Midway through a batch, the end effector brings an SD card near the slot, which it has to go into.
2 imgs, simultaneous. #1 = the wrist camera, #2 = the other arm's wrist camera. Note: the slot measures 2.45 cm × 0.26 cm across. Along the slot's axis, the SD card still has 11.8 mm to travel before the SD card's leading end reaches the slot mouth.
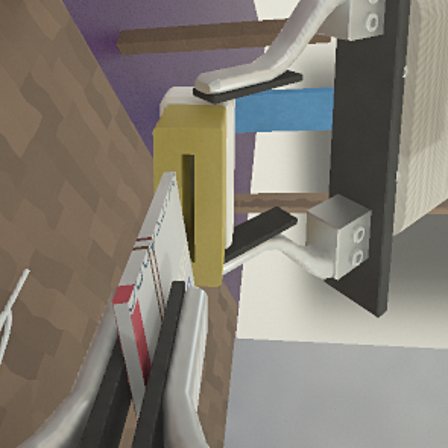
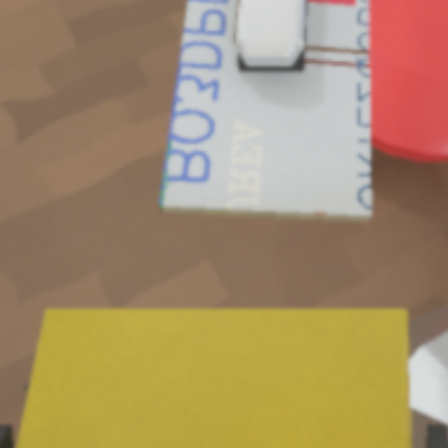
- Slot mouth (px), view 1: (188, 209)
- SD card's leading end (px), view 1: (179, 231)
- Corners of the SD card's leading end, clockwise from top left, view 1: (163, 172), (175, 170), (195, 288), (184, 289)
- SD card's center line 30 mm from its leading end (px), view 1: (142, 375)
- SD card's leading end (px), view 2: (266, 214)
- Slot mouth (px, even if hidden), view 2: (235, 323)
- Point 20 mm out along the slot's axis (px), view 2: (249, 149)
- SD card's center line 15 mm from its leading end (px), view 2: (274, 97)
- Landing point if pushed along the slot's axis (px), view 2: (259, 323)
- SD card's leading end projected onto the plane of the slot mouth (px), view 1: (188, 198)
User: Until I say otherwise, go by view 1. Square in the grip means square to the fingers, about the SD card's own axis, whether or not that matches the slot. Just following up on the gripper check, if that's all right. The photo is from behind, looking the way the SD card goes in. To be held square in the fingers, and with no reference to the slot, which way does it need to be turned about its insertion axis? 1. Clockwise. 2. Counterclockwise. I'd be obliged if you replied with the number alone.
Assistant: 1
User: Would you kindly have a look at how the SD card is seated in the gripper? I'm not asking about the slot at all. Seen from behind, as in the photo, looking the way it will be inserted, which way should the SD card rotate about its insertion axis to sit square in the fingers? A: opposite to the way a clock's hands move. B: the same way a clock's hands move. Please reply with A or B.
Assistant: B
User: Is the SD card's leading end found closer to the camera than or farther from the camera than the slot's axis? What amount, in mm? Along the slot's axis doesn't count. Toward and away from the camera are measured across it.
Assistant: Closer, 2.5 mm
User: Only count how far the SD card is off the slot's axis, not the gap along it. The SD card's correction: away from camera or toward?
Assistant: Away from the camera.
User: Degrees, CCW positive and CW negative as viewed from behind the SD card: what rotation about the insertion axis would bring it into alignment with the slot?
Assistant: -9°
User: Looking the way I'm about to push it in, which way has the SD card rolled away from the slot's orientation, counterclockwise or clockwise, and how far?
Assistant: Counterclockwise, 9°.
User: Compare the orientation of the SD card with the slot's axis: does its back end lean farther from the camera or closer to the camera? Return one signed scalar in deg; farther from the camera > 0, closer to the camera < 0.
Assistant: 0
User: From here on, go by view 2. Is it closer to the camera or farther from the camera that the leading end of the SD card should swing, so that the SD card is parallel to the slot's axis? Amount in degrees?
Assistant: 0 deg
